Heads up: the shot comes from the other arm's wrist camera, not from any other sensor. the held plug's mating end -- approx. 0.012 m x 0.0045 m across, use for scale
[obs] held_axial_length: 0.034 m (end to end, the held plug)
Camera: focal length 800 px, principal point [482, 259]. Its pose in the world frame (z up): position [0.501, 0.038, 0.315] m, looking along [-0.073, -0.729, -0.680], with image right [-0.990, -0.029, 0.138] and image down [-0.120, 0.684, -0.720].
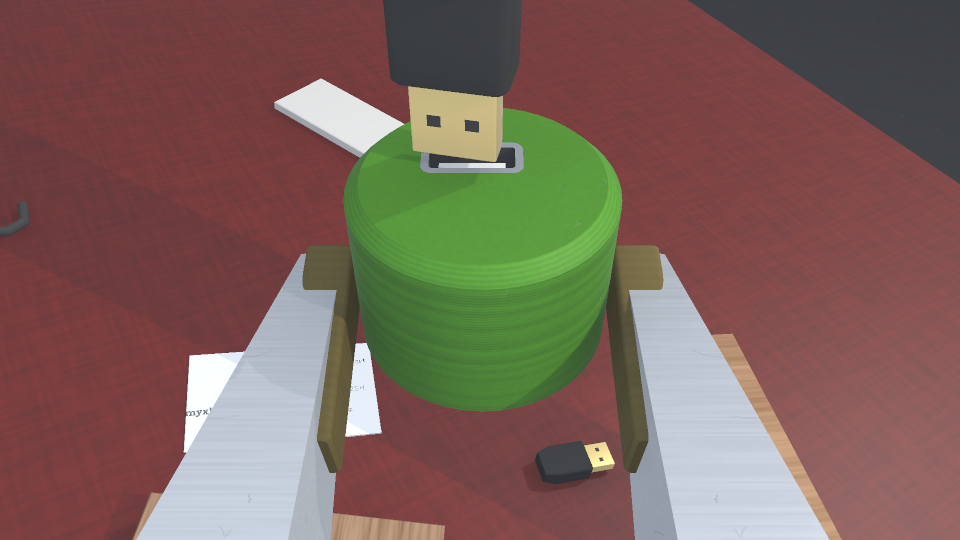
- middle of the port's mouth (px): [472, 157]
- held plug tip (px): [457, 148]
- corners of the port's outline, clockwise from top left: [429, 147], [514, 147], [515, 168], [428, 168]
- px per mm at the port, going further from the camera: 4.2
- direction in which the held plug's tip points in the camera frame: [0.00, 0.71, 0.70]
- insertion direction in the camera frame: [0.00, 0.71, 0.70]
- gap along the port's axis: 2.2 mm
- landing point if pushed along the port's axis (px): [458, 160]
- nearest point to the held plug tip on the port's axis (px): [471, 145]
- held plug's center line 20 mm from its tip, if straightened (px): [454, 17]
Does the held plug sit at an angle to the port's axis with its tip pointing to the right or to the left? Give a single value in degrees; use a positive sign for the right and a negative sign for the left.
0
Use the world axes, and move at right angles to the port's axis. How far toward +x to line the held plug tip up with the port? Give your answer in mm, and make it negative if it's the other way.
-2.0
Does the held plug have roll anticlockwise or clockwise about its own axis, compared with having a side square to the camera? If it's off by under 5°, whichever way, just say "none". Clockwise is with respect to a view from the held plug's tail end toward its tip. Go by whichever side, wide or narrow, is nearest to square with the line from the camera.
clockwise
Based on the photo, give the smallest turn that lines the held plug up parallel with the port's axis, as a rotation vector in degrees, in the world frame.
[0, 0, 0]
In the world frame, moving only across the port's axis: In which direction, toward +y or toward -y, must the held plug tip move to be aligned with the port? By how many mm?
-y, 0.8 mm
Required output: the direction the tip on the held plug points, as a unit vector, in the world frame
[-0.14, -0.02, -0.99]
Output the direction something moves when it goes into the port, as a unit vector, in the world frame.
[-0.14, -0.02, -0.99]
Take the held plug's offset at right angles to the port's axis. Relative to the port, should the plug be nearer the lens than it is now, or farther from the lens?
Farther
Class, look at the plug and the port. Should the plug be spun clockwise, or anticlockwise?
anticlockwise
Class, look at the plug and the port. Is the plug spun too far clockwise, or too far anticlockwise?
clockwise
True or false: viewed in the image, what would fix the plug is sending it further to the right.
True
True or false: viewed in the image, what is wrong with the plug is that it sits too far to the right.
False
